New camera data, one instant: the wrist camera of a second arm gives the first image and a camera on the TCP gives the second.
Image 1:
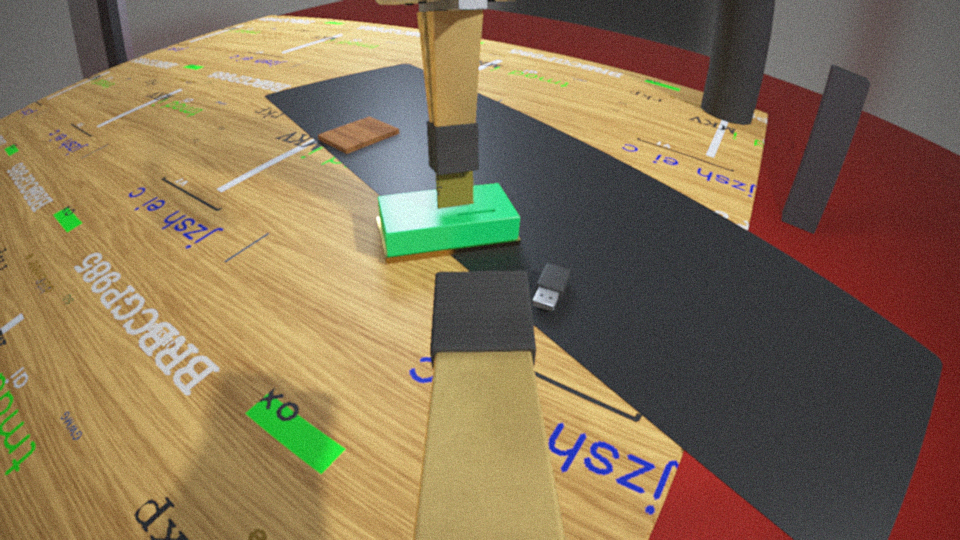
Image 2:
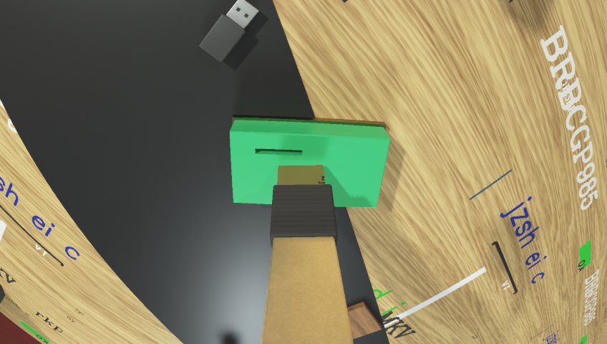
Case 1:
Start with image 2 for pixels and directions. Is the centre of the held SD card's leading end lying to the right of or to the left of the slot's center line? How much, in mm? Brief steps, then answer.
Leading end at [300, 166], slot at [278, 152]
Gap along the axis ≈ 2.4 mm
Pushed straight in, it lands at [300, 164]
Its miss has a component of 22.2 px right
Scale that way ≈ 1.87 px/mm
Offset = 22.2 / 1.87 = 11.9 mm
Answer: 11.9 mm right
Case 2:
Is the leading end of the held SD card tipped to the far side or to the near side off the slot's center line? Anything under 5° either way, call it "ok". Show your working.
Leading end at [300, 166]
10 mm back along its center line: [300, 178]
If it were straight, that would be at [301, 176]
The difference has a component of 3.0 px to the far side
At about 1.69 px/mm, that's 3.0 / 1.69 = 1.8 mm
Its back end leans asin(1.8 / 10) = 10° that way, so its leading end points to the near side
Answer: Near side
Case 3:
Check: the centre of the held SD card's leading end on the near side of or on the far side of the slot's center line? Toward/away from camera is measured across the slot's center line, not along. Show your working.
Image 2: leading end at [300, 166], slot at [278, 152]
Image 1: leading end at [455, 205], slot at [476, 212]
Let g be the gap along the axis, d the offset away from image 2's camera, and s the offset to the right in image 2
s ≈ 11.9 mm
In image 2 it looks 6.5 mm out along the axis: 0.45 g + 0.89 d - 0.07 s = 6.5
In image 1 it looks 3.6 mm out along the axis: 0.85 g + 0.51 d - 0.16 s = 3.6
Solving: g = 2.2 mm, d = 7.1 mm
Answer: Far side
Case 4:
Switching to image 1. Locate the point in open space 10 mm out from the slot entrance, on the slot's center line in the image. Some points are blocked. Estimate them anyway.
[476, 199]
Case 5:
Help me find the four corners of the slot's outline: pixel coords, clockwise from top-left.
[456, 213], [494, 209], [495, 211], [457, 216]
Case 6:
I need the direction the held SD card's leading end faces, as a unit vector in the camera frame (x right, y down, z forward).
[0.01, 0.88, 0.47]
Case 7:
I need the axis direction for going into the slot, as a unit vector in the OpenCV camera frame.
[-0.05, 0.79, 0.62]
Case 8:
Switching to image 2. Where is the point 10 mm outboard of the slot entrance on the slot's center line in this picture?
[277, 160]
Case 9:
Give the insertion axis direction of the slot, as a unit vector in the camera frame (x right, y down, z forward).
[-0.02, -0.50, 0.87]
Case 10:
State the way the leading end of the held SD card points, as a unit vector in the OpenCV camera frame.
[-0.02, -0.65, 0.76]
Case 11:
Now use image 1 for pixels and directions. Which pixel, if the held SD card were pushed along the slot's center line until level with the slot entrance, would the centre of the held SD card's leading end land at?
[455, 209]
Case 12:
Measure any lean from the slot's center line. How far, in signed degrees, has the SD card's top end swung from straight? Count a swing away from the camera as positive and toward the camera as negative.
+10°
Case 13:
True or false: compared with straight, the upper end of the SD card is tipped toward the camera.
False
